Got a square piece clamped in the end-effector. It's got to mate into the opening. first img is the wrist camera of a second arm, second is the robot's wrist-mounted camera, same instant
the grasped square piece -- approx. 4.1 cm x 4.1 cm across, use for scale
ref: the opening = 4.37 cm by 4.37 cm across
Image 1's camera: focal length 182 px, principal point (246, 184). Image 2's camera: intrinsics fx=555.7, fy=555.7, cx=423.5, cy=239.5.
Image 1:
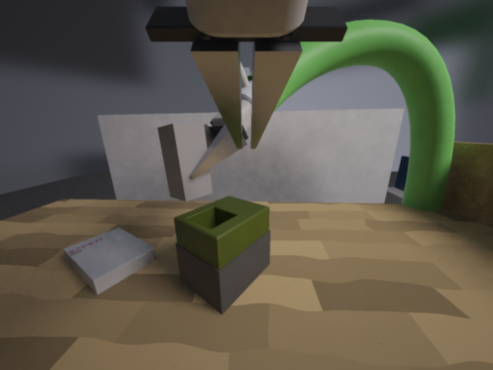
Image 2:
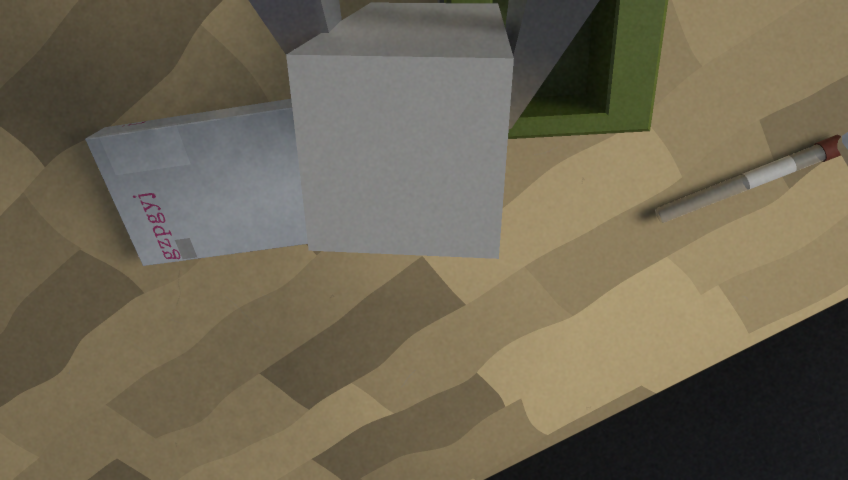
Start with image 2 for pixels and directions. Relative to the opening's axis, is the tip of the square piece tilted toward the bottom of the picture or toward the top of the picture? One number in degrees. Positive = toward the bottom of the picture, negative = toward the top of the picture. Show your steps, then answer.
Tip at (433, 68)
50 mm back along its center line: (419, 108)
If it were straight, that would be at (436, 107)
The difference has a component of 1.0 px toward the bottom of the picture
At about 3.82 px/mm, that's 1.0 / 3.82 = 0.3 mm
Its rear end leans asin(0.3 / 50) = 0° that way
So: 0
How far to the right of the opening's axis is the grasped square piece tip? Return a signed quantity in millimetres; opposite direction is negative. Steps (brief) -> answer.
Tip at (433, 68), opening at (552, 58)
Gap along the axis ≈ 18.2 mm
Pushed straight in, it lands at (432, 58)
Its miss has a component of 119.5 px left
Scale that way ≈ 2.72 px/mm
Offset = 119.5 / 2.72 = 43.9 mm
So: -43.9
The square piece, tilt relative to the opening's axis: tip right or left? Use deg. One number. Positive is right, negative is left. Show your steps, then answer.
Tip at (433, 68)
50 mm back along its center line: (419, 108)
If it were straight, that would be at (436, 107)
The difference has a component of 16.5 px left
At about 3.84 px/mm, that's 16.5 / 3.84 = 4.3 mm
Its rear end leans asin(4.3 / 50) = 5° that way, so its tip points right
So: 5
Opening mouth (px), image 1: (212, 216)
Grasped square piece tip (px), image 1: (191, 194)
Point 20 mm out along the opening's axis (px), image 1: (211, 201)
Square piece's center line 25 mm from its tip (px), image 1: (188, 177)
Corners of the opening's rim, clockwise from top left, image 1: (187, 217), (214, 206), (237, 214), (211, 229)
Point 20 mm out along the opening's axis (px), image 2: (564, 69)
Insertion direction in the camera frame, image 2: [0.00, -0.48, 0.88]
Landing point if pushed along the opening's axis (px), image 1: (192, 207)
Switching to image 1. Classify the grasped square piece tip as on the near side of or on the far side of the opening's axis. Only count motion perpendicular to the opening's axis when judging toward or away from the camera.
Far side
